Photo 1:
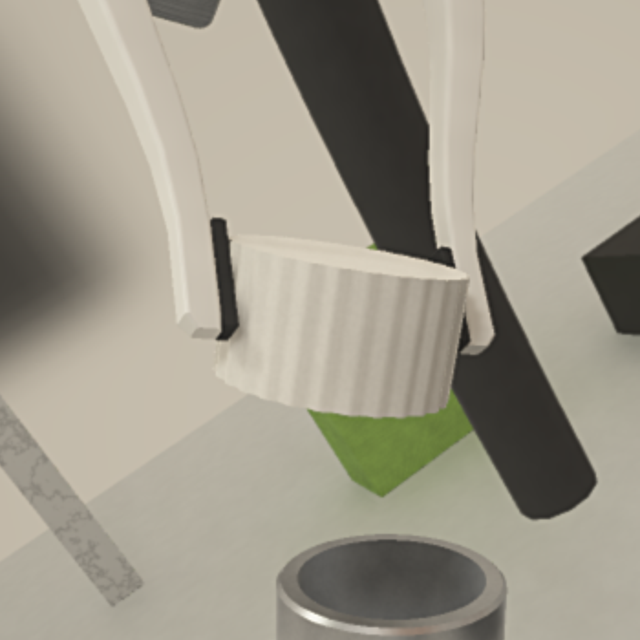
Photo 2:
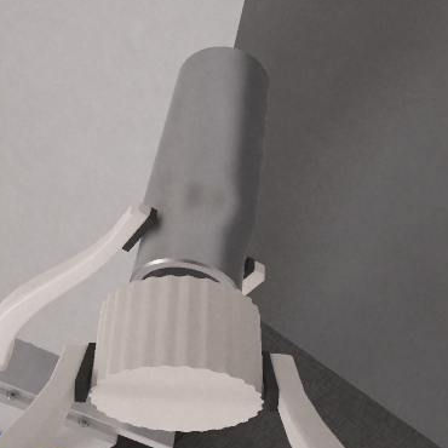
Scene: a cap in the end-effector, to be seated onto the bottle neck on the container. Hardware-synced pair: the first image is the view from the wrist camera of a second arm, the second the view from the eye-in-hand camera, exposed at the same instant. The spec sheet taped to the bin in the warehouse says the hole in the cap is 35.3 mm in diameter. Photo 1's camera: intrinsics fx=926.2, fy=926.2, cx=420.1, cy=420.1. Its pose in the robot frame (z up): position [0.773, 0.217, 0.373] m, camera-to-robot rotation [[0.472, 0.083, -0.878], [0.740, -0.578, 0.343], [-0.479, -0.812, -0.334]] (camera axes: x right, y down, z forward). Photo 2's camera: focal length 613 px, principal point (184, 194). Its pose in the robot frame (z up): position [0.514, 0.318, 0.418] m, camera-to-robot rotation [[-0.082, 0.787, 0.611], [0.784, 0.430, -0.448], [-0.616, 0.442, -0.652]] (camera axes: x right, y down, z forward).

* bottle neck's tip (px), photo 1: (392, 575)
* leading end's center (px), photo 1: (332, 382)
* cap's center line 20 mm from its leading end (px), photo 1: (349, 263)
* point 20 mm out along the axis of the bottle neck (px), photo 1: (395, 447)
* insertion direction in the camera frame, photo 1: [-0.03, 0.97, 0.26]
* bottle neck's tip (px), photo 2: (184, 295)
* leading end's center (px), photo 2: (180, 317)
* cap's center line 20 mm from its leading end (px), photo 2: (176, 397)
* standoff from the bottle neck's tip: 23.9 mm
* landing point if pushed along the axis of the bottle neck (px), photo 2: (194, 242)
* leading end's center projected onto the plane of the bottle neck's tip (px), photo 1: (331, 517)
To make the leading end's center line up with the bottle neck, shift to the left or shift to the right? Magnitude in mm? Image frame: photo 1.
right, 9.8 mm
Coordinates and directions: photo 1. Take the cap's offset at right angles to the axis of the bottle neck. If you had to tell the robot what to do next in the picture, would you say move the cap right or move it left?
I'd say move it right.
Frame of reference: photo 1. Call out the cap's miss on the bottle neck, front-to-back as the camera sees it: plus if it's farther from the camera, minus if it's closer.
+24.0 mm
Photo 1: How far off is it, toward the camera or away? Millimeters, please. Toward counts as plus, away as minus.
-24.0 mm
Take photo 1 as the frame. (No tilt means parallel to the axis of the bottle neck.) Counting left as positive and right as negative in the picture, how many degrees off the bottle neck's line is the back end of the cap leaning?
-8°
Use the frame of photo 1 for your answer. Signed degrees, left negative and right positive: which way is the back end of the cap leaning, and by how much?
+8°
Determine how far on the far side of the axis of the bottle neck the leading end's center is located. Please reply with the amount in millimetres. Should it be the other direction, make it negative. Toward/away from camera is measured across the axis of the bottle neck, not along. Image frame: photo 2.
-25.9
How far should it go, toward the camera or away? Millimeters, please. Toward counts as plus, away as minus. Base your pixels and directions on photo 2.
-25.9 mm
